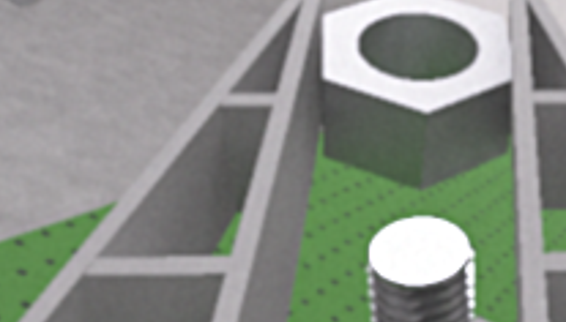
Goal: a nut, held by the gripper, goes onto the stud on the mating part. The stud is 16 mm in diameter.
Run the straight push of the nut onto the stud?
No. Tilt the nut's tail end 5.4° left and 5.1° away from the camera, pivoting on its leading end. Then slide it straight on.
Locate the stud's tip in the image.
(419, 249)
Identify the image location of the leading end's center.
(412, 123)
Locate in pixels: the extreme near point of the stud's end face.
(420, 282)
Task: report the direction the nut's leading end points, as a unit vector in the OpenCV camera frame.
[-0.10, 0.86, 0.50]
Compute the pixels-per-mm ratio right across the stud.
6.6
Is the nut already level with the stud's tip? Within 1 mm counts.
no
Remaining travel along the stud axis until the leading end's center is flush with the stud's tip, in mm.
22.9 mm
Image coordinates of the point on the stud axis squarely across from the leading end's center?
(412, 123)
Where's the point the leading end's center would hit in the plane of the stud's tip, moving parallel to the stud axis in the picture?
(419, 248)
